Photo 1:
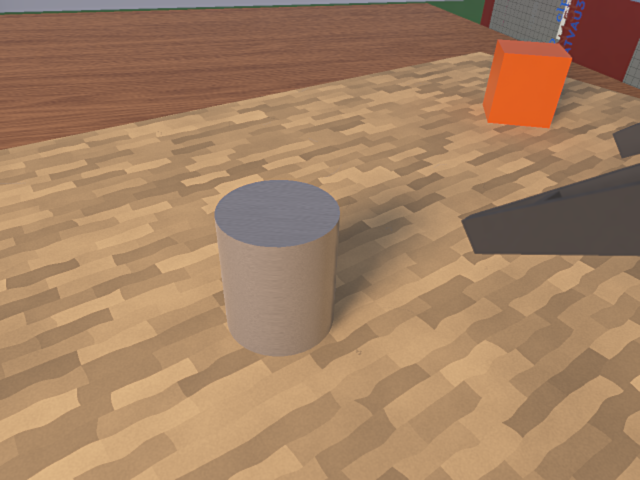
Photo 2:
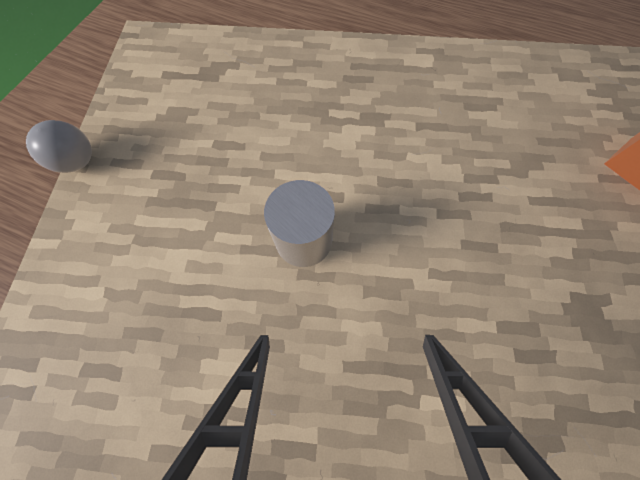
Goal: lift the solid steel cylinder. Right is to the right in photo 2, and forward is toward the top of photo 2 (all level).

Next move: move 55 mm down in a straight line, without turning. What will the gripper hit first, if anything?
Nothing
